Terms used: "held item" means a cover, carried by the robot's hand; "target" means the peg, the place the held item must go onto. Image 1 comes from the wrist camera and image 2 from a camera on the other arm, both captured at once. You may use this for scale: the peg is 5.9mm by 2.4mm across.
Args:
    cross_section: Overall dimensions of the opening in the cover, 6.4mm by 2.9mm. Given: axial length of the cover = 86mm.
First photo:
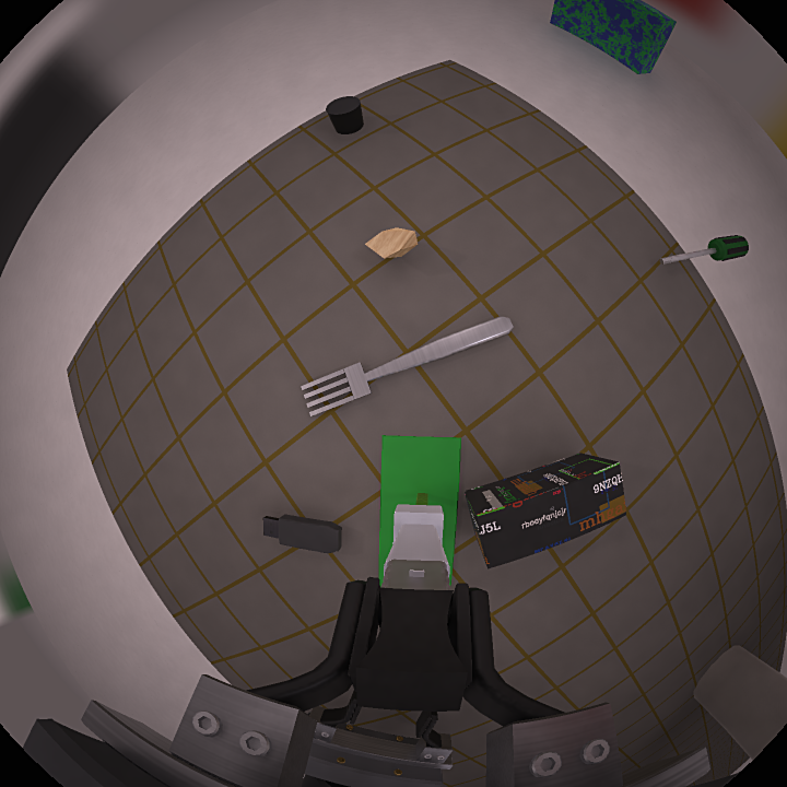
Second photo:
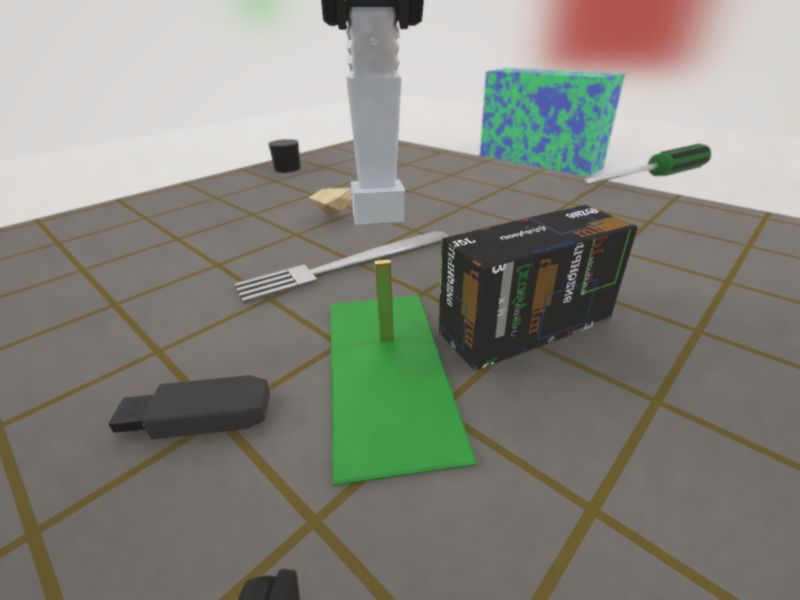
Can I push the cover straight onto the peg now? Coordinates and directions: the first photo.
Not yet. Shift the cover 1 mm right and 3 mm away from the camera. Then guide it straight on.
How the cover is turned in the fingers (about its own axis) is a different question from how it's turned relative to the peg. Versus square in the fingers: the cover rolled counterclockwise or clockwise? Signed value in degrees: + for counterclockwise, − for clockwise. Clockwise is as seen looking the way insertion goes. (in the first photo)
2.0
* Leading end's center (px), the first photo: (418, 521)
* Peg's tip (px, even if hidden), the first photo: (420, 515)
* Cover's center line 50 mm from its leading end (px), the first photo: (416, 582)
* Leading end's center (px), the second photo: (378, 216)
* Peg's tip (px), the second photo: (382, 261)
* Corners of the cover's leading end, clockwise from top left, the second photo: (352, 211), (399, 209), (405, 222), (355, 225)
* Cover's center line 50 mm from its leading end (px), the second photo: (373, 55)
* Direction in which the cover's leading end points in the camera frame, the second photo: [0.00, 0.85, 0.52]
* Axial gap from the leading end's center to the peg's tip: 17 mm
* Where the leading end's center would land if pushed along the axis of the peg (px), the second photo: (380, 258)
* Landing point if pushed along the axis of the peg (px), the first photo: (419, 509)
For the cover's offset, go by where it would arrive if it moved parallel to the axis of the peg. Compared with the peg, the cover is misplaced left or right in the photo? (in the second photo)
Left
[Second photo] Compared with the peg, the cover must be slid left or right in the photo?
Right
